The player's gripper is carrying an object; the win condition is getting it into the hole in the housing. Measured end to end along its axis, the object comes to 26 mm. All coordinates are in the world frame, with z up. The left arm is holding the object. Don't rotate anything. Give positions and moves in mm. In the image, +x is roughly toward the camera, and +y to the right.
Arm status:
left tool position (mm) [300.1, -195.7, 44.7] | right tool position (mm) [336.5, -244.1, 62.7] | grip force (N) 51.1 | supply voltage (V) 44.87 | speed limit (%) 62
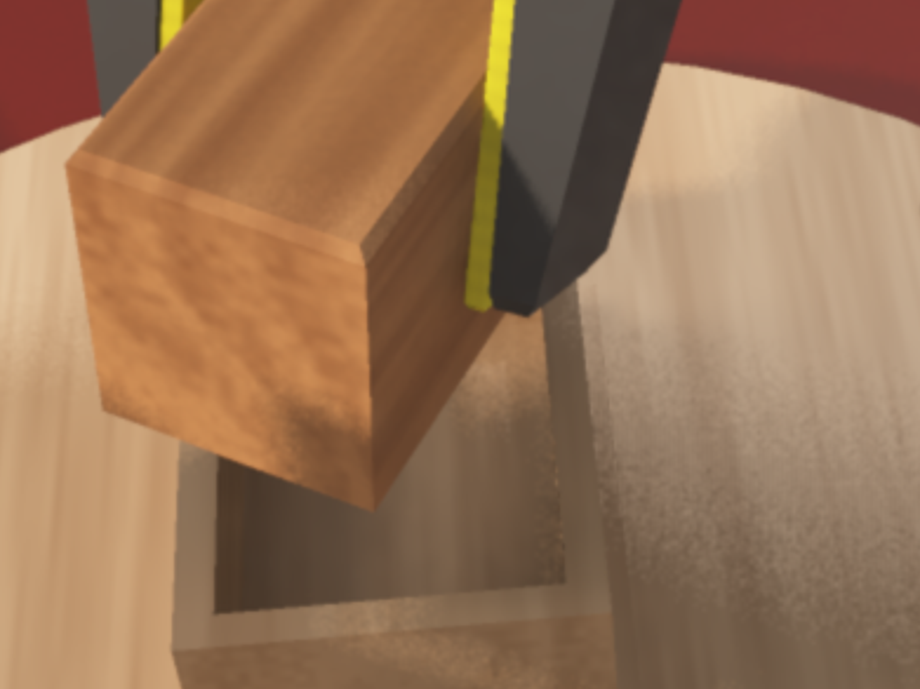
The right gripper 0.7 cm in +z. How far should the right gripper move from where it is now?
[0.0, 0.0, 7.0]

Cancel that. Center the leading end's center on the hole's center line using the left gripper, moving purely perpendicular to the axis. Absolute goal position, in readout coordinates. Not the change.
[301.3, -194.6, 44.7]
